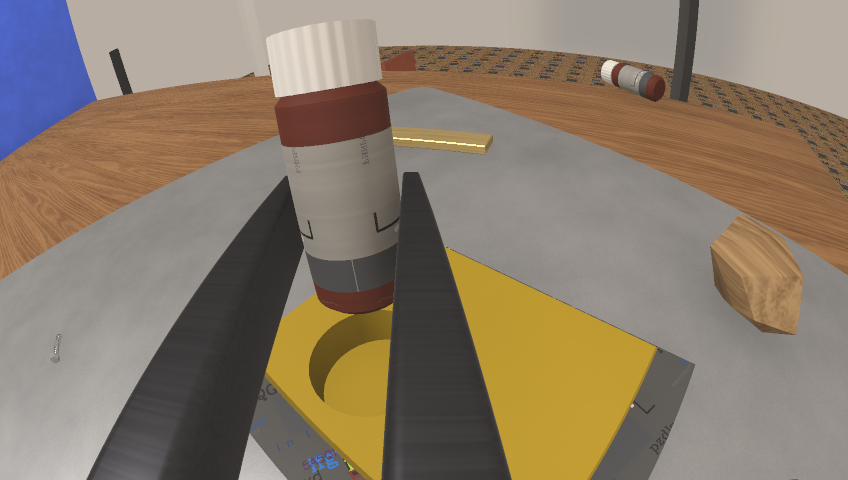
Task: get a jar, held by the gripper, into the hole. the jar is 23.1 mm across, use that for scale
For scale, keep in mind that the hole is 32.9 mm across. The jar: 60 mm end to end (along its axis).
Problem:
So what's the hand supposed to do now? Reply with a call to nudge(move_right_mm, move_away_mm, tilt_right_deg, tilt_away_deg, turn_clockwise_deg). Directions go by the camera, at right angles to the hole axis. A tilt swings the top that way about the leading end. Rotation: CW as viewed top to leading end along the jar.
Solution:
nudge(-3.4, -10.1, -4, -12, 0)
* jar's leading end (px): (364,290)
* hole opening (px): (371,358)
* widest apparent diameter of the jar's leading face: 77 px
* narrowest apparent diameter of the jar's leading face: 41 px
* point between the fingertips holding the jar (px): (354,199)
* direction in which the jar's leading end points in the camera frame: [0.11, 0.90, 0.43]
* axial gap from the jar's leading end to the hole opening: 13.7 mm
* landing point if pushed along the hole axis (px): (374,326)
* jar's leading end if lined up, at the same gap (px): (359,324)
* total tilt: 12 degrees
